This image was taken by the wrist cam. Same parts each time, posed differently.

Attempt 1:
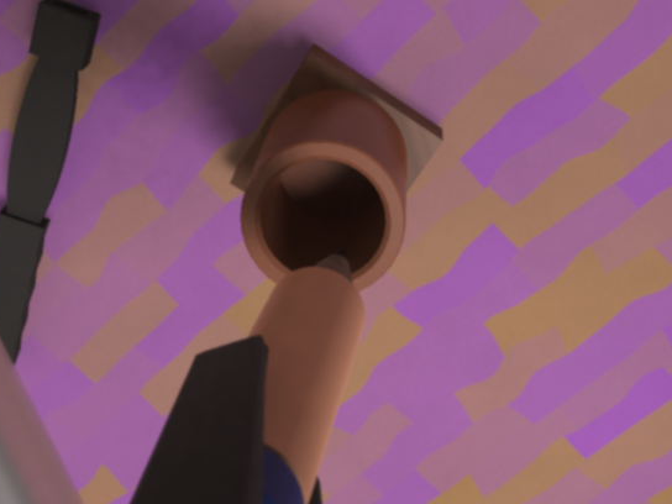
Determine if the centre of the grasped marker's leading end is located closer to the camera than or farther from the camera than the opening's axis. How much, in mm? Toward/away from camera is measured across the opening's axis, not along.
5 mm farther

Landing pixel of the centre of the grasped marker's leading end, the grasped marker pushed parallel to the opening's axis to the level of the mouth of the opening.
x=342, y=251

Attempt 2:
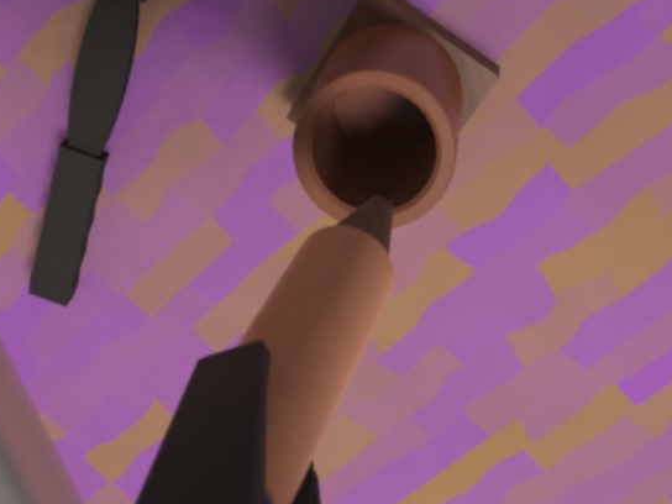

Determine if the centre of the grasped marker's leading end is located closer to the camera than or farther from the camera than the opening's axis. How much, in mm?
2 mm farther

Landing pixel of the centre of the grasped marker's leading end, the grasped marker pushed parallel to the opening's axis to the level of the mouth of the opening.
x=395, y=170
